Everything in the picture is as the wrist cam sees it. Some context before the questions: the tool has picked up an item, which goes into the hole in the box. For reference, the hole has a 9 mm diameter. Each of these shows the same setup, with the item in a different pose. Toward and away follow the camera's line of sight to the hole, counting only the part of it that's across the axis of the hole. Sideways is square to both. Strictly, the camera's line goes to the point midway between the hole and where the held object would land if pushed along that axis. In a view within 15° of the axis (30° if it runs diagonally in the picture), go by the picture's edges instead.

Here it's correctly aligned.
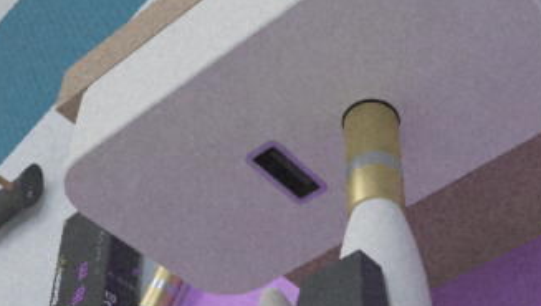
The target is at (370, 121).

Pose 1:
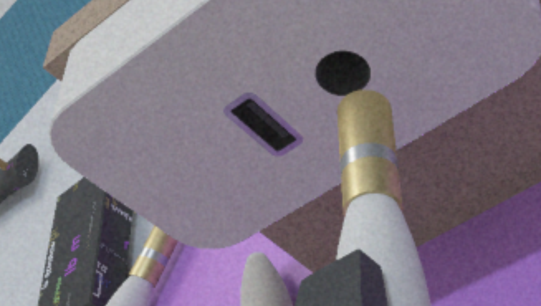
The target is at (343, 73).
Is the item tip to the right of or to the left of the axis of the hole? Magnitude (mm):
right, 3.2 mm
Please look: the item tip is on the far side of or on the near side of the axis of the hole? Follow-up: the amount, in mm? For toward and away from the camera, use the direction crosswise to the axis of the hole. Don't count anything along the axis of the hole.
near side, 2.3 mm
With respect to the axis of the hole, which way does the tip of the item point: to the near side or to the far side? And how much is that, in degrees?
near side, 4°
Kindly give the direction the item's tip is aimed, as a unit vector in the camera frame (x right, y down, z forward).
[-0.09, -0.81, 0.58]

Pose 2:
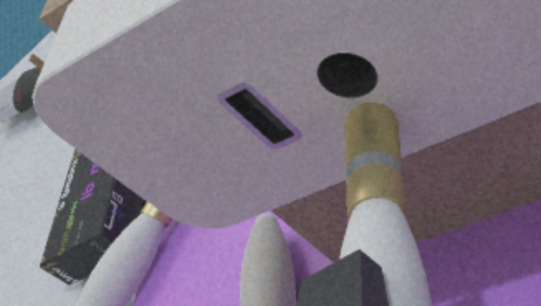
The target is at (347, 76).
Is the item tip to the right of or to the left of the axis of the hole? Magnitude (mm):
right, 4.6 mm
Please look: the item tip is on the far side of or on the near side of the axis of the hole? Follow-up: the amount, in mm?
far side, 8.4 mm
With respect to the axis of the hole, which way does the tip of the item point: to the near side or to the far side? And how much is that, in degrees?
far side, 7°
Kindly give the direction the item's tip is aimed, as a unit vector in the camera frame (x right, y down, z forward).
[-0.06, -0.77, 0.63]

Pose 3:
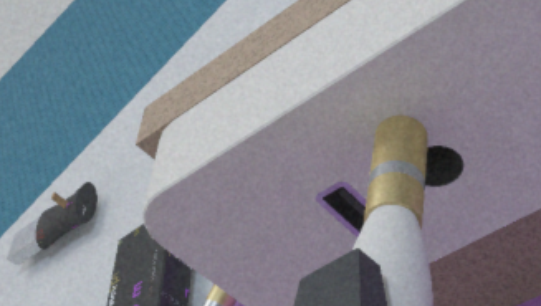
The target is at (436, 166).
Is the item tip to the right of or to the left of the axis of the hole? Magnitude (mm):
left, 5.5 mm
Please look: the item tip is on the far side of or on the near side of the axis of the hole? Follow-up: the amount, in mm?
near side, 8.0 mm
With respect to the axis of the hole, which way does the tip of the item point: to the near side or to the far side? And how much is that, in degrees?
far side, 3°
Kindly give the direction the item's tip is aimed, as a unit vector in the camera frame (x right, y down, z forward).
[0.06, -0.73, 0.68]

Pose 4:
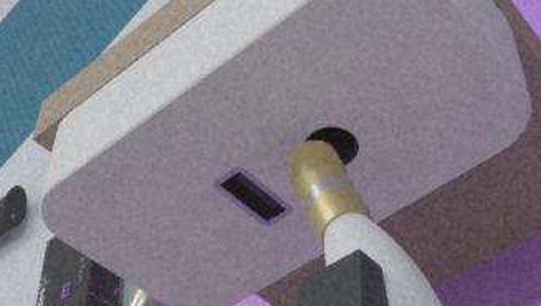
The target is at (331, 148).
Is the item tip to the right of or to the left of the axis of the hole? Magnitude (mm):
left, 3.3 mm
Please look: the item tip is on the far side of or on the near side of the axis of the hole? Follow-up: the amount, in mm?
near side, 1.9 mm
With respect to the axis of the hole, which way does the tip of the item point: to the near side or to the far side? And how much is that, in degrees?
far side, 10°
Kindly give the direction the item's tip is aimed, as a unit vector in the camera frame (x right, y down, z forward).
[-0.33, -0.61, 0.72]

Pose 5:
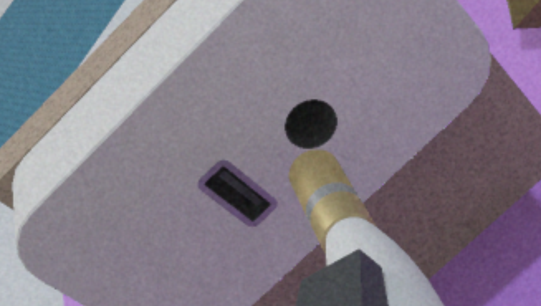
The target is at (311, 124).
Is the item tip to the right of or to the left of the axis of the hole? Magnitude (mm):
left, 3.6 mm
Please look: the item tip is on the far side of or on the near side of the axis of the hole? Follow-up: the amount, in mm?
far side, 1.9 mm
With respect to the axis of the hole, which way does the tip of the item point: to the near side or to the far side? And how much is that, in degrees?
far side, 1°
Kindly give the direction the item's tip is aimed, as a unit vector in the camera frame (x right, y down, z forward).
[-0.33, -0.57, 0.75]

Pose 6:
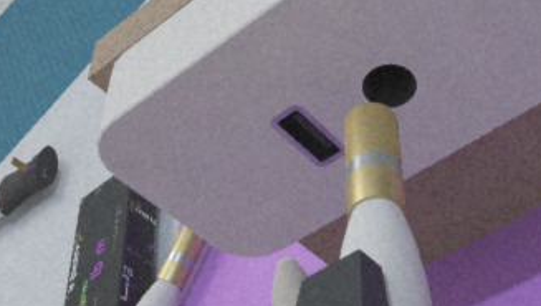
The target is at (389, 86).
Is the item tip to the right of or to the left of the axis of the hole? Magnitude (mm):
left, 3.5 mm
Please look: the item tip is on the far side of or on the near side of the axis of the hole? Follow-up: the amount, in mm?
near side, 2.2 mm
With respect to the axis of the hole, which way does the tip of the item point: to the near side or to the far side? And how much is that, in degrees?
0°
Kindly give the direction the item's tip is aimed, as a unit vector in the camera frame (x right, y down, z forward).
[-0.06, -0.77, 0.63]

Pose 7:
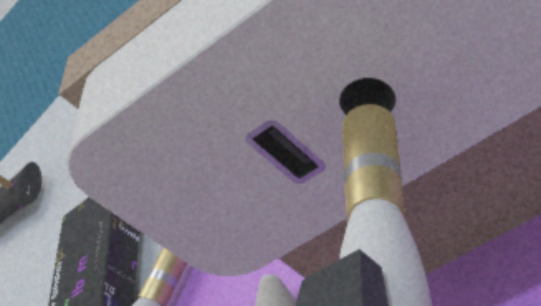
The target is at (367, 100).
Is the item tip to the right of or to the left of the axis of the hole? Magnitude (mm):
left, 0.1 mm
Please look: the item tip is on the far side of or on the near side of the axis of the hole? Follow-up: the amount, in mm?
near side, 0.1 mm
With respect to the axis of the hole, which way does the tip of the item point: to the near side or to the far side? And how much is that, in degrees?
0°
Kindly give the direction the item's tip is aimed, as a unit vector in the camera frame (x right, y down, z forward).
[-0.07, -0.76, 0.64]
